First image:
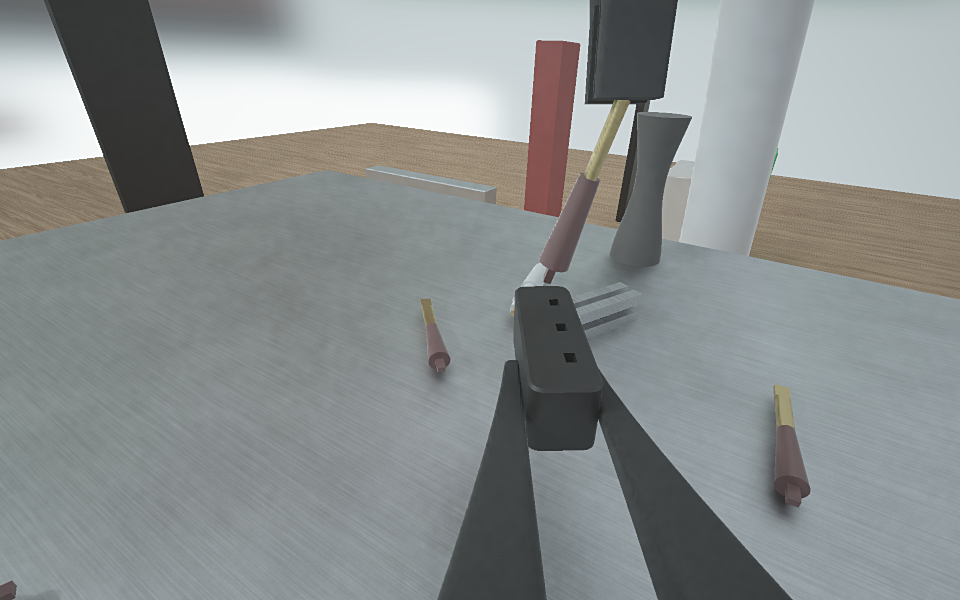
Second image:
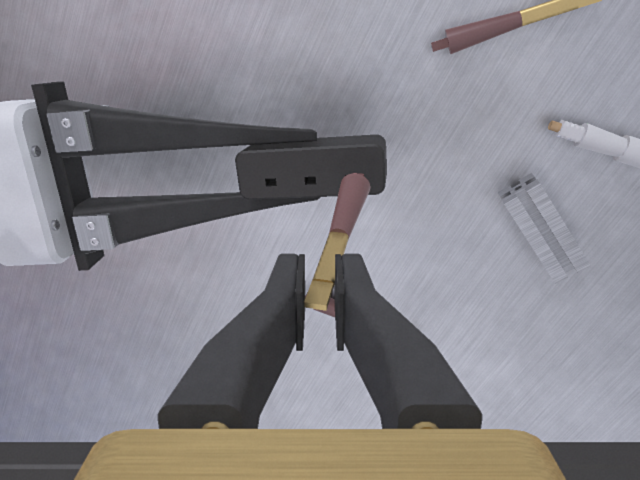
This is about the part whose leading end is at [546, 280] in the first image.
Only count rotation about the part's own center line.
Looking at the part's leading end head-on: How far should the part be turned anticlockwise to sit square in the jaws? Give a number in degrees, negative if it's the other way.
2
